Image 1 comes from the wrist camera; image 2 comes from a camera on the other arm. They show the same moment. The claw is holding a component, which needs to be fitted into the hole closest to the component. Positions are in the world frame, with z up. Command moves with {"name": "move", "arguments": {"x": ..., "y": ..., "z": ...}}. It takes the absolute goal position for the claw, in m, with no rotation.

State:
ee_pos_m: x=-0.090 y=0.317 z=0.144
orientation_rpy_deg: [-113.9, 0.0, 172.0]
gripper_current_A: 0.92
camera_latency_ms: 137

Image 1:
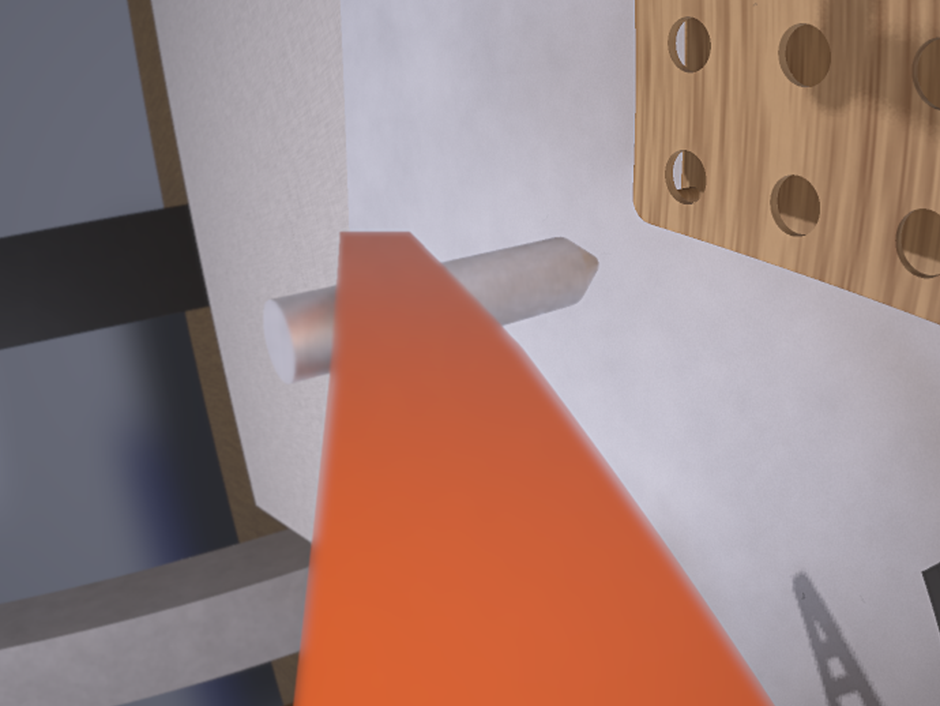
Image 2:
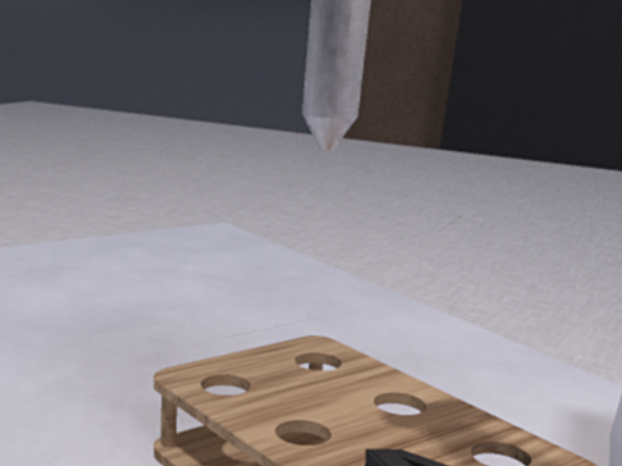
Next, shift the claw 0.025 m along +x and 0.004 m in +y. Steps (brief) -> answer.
Now at x=-0.090 y=0.317 z=0.144
Move by x=0.025 y=0.004 z=0.000
x: -0.090 + 0.025 = -0.065
y: 0.317 + 0.004 = 0.321
z: 0.144 + 0.000 = 0.144
Answer: {"name": "move", "arguments": {"x": -0.065, "y": 0.321, "z": 0.144}}
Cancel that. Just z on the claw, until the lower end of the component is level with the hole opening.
{"name": "move", "arguments": {"x": -0.090, "y": 0.317, "z": 0.072}}
